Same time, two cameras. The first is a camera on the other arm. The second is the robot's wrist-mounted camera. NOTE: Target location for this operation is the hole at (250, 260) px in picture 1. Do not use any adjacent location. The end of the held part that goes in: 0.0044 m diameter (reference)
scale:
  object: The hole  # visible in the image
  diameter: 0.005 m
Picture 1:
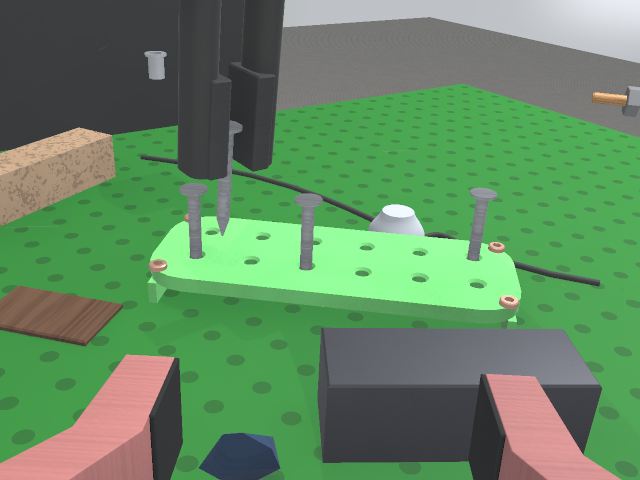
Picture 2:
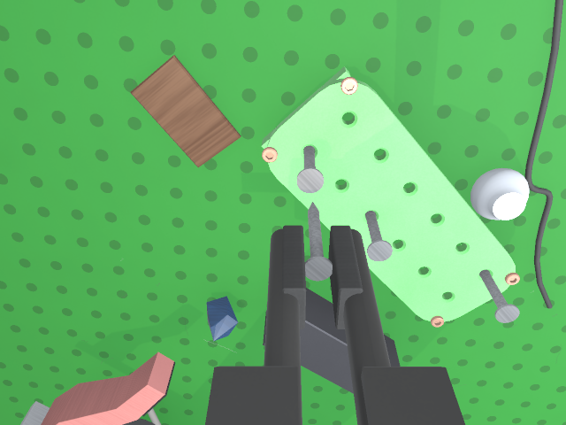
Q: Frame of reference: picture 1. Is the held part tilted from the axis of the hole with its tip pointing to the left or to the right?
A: left
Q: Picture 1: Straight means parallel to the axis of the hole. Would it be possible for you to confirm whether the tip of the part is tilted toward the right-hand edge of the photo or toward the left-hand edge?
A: It is tilted toward the left-hand edge.
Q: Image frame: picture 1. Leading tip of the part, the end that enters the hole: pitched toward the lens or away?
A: Away
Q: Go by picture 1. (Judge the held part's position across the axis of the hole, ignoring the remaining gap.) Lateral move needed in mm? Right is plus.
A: 9.8 mm
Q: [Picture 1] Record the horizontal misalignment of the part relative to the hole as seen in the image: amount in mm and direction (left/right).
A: 9.8 mm left
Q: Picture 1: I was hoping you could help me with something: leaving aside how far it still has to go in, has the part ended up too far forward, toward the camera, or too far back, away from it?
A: forward
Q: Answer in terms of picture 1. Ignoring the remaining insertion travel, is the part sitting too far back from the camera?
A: No.
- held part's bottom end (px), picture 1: [222, 235]
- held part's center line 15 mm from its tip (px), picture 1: [224, 196]
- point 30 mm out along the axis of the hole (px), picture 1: [250, 183]
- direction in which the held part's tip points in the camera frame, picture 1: [-0.11, 0.87, 0.47]
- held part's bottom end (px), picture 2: [312, 202]
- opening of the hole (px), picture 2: [341, 185]
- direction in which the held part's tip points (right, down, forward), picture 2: [0.00, -0.57, 0.82]
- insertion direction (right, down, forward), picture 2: [0.03, -0.51, 0.86]
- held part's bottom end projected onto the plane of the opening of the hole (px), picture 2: [311, 186]
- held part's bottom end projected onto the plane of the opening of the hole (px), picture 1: [223, 270]
